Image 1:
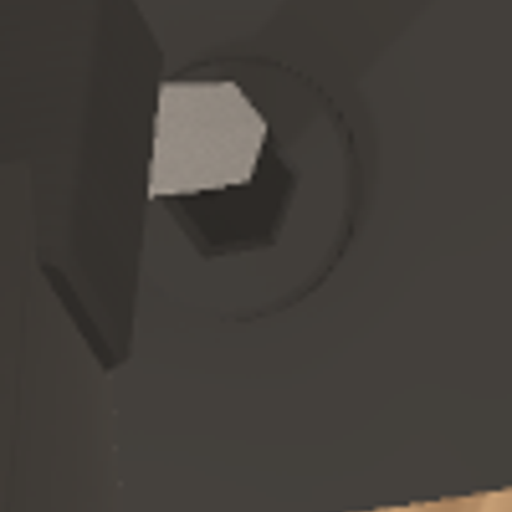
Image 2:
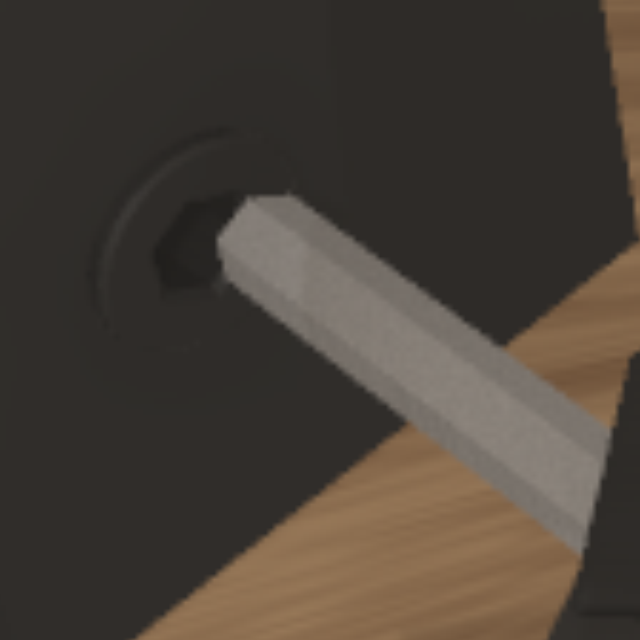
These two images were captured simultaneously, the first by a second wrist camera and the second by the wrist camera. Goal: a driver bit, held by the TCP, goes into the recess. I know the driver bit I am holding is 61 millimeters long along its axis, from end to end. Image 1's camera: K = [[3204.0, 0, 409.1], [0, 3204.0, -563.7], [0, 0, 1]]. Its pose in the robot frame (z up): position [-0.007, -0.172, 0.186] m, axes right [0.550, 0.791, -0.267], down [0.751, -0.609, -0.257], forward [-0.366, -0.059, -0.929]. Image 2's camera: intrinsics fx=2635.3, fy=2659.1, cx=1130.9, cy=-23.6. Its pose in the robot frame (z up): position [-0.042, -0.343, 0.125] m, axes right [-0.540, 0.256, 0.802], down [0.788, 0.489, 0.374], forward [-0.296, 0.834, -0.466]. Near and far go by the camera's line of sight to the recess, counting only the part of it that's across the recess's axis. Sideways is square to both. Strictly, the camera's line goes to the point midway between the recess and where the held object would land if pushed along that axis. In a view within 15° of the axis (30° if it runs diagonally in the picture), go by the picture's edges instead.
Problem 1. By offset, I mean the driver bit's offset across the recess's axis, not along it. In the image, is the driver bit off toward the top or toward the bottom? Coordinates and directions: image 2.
Top
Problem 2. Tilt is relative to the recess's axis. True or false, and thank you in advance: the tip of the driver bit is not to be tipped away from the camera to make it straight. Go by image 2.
True
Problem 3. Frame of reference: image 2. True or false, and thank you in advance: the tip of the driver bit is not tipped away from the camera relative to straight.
False
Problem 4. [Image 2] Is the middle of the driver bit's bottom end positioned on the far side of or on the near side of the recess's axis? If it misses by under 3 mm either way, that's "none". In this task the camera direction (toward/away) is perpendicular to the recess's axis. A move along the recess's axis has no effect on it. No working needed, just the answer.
none
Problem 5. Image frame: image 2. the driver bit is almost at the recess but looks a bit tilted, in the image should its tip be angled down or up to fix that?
its tip should be angled down.
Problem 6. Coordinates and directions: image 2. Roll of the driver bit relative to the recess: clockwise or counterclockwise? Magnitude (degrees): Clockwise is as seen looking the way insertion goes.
0°
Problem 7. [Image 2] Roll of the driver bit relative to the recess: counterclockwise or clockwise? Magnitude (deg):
0°
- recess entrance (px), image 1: (230,185)
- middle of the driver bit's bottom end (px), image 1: (217,136)
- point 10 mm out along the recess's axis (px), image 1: (169,177)
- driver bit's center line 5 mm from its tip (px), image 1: (185,138)
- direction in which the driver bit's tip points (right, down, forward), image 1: [0.28, 0.18, 0.94]
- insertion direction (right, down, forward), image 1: [0.27, 0.26, 0.93]
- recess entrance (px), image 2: (206,247)
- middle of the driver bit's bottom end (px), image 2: (255,234)
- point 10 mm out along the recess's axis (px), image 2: (313,319)
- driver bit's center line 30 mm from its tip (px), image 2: (570,472)
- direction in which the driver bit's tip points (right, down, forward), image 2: [-0.76, -0.38, 0.53]
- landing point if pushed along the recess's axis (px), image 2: (241,224)
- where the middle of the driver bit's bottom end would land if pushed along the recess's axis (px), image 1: (225,138)
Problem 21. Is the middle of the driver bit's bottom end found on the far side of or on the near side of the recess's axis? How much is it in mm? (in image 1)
far side, 0.7 mm
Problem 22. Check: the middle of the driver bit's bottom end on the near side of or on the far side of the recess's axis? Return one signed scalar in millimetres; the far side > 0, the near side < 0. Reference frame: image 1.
0.7
